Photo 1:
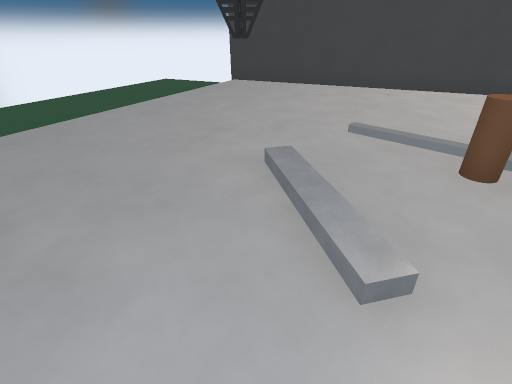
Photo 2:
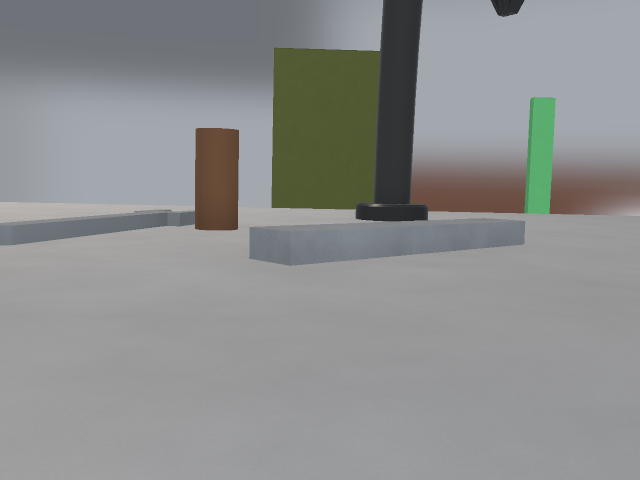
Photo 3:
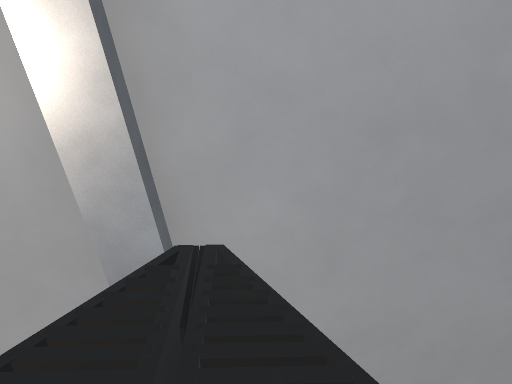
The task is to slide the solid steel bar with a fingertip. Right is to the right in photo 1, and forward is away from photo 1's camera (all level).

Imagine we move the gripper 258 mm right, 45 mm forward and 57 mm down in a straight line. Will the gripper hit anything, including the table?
No.
